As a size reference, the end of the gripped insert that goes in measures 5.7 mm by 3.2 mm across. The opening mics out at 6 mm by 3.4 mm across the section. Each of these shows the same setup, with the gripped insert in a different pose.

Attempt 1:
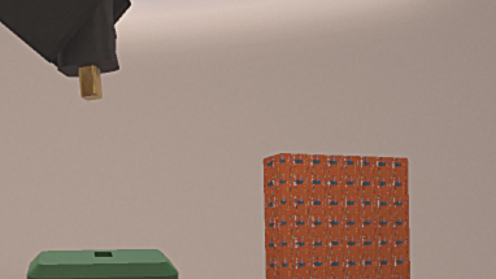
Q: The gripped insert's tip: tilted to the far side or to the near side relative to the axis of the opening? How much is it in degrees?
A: Near side, 6°
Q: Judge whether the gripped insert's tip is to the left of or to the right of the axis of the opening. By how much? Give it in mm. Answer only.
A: Left, 1.8 mm
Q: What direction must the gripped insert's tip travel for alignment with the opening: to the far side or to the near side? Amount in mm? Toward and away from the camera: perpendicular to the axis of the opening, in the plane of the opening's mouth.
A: Far side, 0.7 mm
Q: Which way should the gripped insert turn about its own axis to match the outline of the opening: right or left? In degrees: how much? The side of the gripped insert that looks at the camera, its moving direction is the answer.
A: Right, 14°
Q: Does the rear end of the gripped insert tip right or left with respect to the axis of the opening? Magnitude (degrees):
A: Left, 5°
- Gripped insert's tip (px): (92, 97)
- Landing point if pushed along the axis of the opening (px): (93, 255)

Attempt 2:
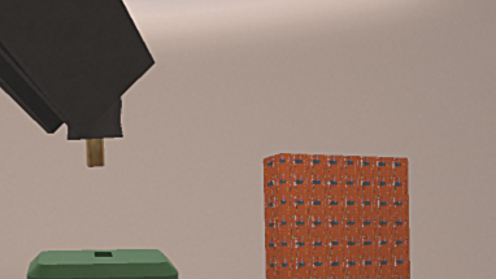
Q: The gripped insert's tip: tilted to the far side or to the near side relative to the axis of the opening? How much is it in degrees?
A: 0°
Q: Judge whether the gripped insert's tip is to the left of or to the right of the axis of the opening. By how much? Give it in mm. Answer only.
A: Left, 1.3 mm
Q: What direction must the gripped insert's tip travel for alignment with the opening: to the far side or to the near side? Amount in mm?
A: Far side, 0.3 mm
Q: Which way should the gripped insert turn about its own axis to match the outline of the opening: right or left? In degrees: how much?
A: Left, 1°
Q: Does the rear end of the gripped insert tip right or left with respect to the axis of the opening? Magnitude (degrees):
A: Left, 2°
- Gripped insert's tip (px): (95, 166)
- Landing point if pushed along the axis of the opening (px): (96, 254)
